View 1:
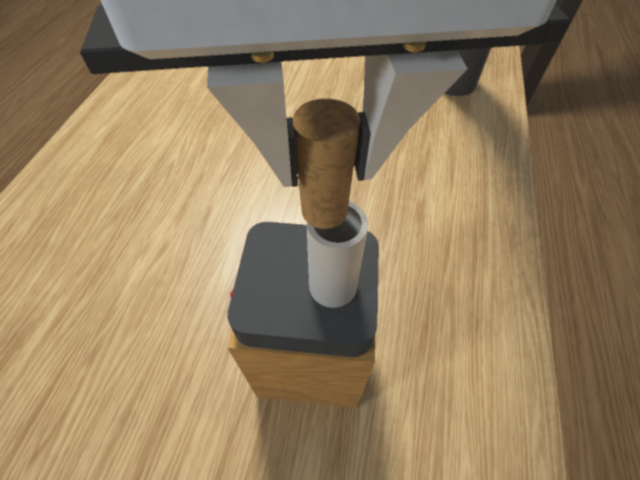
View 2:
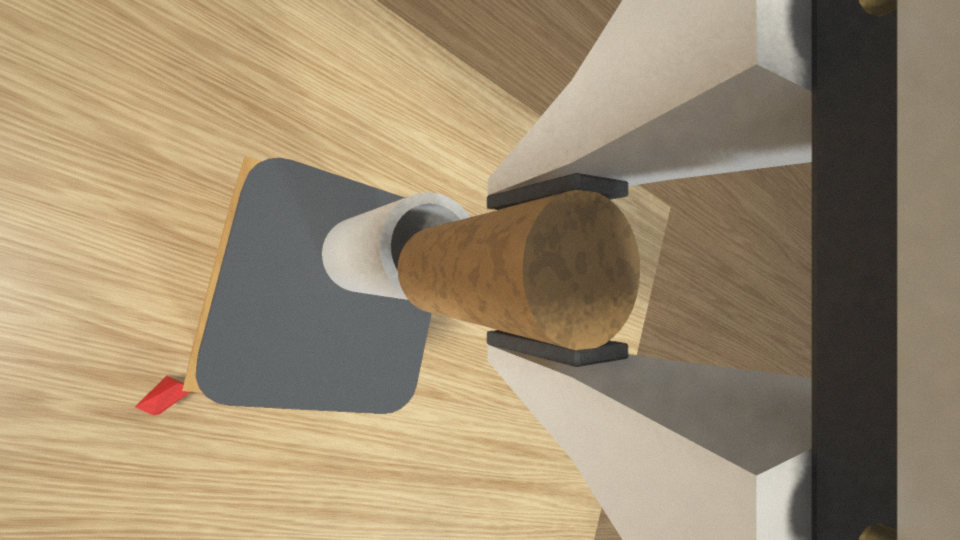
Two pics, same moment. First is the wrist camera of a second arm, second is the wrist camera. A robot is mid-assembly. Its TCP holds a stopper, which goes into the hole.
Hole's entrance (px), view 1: (337, 222)
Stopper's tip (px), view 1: (324, 209)
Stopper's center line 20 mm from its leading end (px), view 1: (325, 176)
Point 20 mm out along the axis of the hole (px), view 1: (339, 191)
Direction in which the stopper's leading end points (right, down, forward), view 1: [0.00, 0.57, 0.82]
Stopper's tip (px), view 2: (438, 270)
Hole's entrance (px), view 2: (432, 247)
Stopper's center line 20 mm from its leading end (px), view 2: (485, 270)
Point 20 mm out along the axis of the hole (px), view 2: (475, 243)
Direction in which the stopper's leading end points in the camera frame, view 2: [-0.52, 0.00, 0.86]
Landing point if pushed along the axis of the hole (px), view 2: (425, 270)
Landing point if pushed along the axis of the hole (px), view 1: (324, 220)
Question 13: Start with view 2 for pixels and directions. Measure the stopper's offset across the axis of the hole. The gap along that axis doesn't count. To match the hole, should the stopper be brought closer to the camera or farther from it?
Farther
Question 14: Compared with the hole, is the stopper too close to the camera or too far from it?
Too close
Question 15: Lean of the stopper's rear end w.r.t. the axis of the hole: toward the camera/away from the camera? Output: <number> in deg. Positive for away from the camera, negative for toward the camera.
-1
